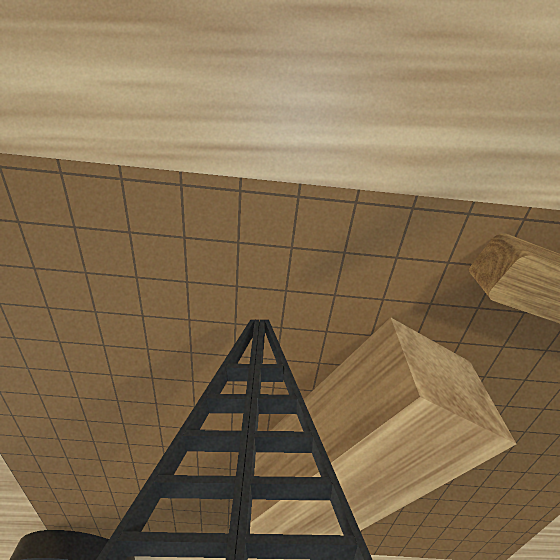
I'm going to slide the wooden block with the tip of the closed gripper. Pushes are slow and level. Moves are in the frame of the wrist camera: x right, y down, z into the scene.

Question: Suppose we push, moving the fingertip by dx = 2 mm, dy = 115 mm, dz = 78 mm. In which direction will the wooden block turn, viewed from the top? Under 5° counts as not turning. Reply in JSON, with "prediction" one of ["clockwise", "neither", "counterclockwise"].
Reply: {"prediction": "counterclockwise"}

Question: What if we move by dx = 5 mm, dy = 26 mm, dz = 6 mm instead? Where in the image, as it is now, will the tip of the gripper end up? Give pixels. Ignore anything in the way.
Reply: [273, 391]

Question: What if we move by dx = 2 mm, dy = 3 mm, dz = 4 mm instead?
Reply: [266, 333]

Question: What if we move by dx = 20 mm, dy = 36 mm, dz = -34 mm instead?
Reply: [325, 474]

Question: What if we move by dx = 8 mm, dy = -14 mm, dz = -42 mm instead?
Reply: [284, 292]

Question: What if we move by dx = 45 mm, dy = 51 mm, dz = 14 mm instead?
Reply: [371, 446]
